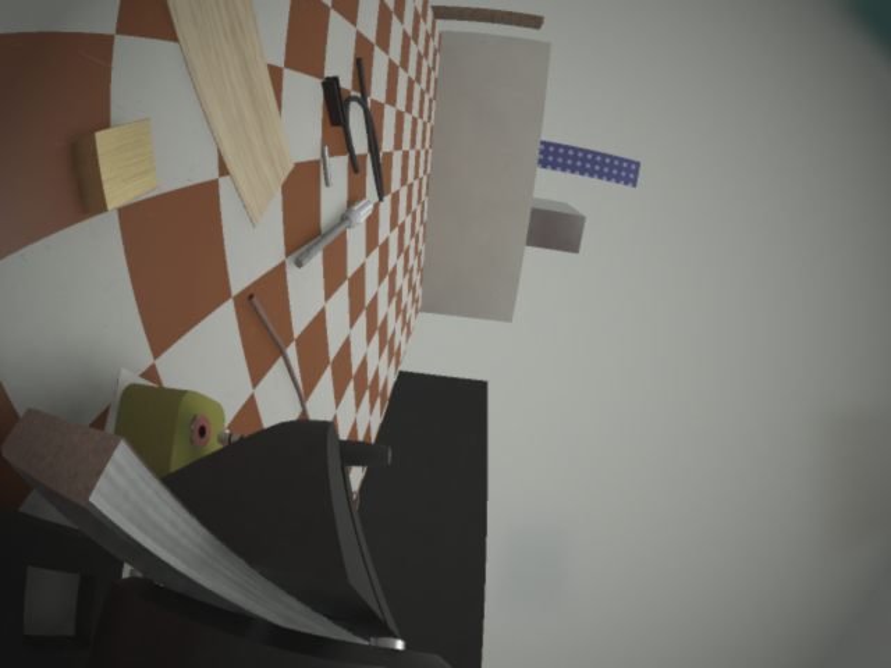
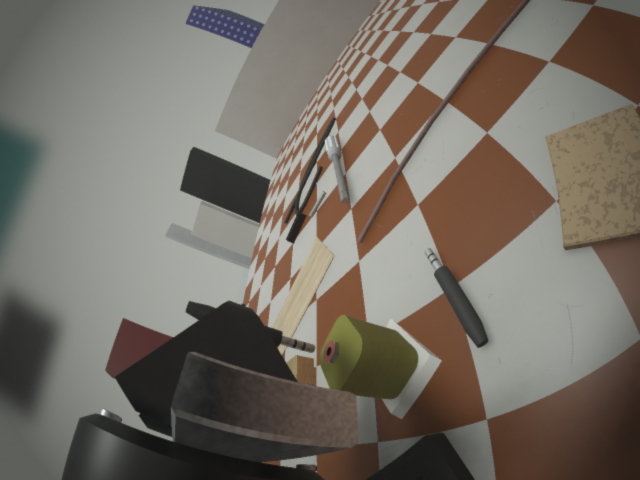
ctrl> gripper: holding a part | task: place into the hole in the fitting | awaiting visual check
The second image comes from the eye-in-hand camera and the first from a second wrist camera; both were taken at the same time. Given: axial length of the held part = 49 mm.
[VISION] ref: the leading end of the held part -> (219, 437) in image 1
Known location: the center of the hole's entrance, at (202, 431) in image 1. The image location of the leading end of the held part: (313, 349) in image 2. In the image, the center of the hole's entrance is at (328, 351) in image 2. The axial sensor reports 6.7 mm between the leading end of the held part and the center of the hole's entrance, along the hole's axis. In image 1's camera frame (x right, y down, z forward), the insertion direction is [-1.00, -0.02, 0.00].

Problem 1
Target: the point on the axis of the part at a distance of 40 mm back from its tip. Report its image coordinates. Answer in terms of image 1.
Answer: (354, 453)
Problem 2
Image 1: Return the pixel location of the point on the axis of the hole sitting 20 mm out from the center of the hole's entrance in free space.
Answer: (260, 440)
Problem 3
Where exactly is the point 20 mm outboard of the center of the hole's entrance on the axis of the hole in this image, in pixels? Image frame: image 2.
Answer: (281, 338)
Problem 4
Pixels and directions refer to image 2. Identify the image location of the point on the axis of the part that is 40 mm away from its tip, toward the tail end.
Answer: (210, 315)
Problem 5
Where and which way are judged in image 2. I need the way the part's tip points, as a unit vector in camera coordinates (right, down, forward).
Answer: [0.89, 0.38, 0.27]
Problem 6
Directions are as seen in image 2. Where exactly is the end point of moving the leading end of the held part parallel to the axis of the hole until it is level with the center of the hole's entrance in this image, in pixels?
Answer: (329, 353)
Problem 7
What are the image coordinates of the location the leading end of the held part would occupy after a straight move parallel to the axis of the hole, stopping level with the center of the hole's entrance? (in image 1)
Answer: (201, 434)
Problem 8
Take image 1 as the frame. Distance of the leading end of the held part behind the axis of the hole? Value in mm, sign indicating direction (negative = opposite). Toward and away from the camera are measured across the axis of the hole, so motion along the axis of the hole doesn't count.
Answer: -0.3
